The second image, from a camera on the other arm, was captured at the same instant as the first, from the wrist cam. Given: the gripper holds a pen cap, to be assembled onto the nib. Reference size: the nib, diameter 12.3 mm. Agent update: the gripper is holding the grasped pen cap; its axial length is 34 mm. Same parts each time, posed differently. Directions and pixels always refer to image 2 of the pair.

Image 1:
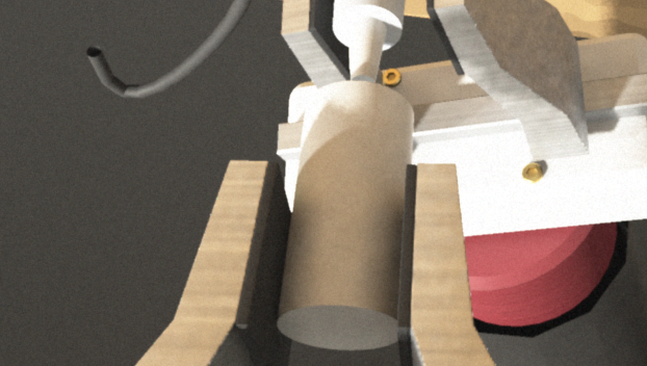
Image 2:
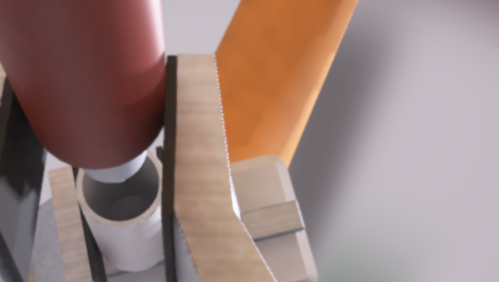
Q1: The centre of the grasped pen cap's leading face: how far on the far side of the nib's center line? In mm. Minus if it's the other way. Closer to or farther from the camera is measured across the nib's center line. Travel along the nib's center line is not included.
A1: 0.0
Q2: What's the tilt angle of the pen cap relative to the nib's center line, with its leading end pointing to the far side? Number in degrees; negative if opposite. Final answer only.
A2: 0

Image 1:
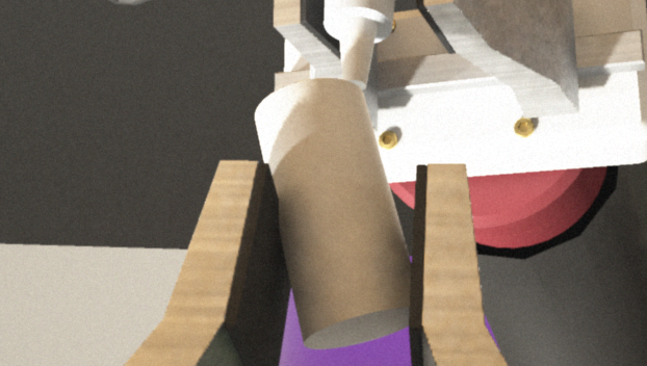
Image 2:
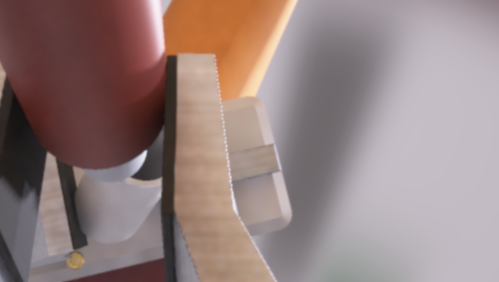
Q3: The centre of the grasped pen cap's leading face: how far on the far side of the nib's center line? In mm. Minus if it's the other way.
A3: 6.6

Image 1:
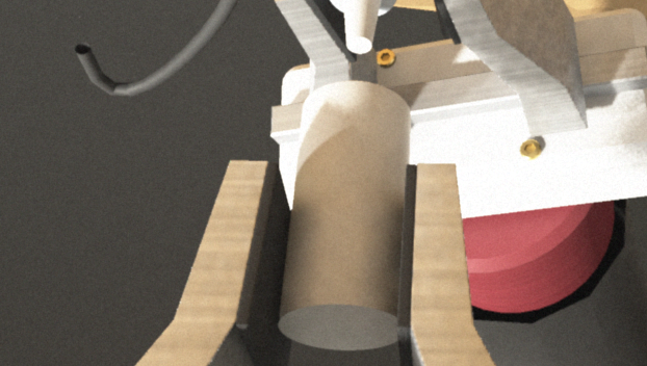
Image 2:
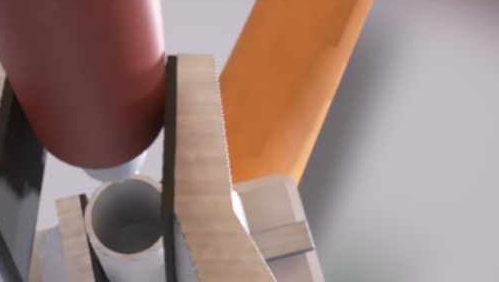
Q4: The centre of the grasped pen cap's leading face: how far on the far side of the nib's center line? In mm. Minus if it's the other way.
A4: -5.1
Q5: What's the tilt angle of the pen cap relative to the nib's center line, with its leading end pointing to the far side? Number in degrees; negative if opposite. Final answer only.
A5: 0
